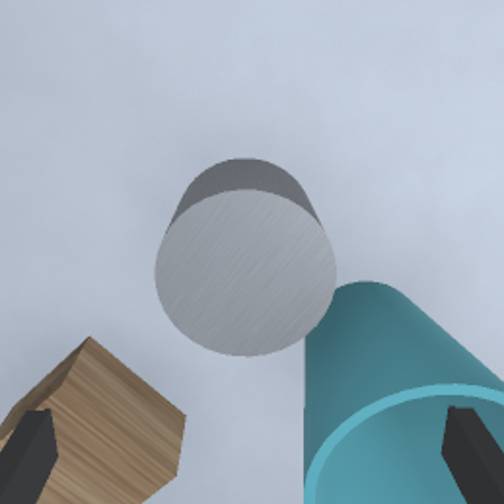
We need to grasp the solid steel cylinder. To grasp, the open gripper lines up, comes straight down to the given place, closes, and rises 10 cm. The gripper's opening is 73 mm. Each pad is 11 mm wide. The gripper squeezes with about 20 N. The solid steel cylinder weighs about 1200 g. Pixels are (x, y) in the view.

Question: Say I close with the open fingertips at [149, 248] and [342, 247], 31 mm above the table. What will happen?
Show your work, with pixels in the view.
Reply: Way in: clear.
The fingers overlap it by 25 mm from their tips.
Width at the pads: 59 mm
Once gripped, the pads press on it head-on.
Weight: about 1200 g
Center of mass: [245, 248], 2 mm horizontally from the middle of where it's gripped
The pads can hold that.
Answer: It's held firmly, and lifts cleanly.
